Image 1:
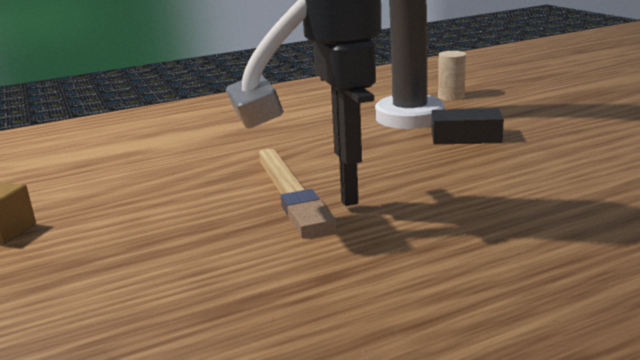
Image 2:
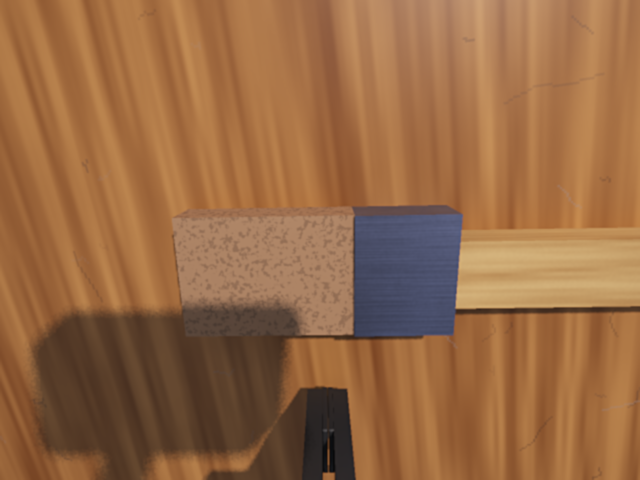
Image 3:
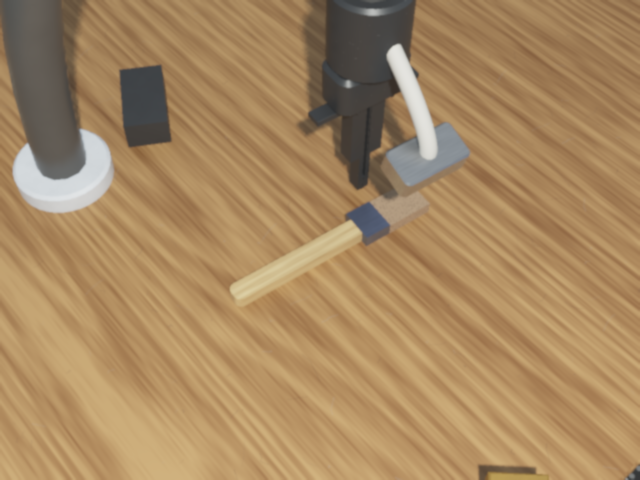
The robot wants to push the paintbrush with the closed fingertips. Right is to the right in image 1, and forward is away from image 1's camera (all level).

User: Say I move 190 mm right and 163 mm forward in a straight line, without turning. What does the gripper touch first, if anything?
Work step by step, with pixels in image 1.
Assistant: Path of the gripper's tip: (349, 203) to (506, 135)
Height above the table: 6 mm to 6 mm
After 220 mm, a finger hits the plastic block at (493, 119).
Answer: The plastic block
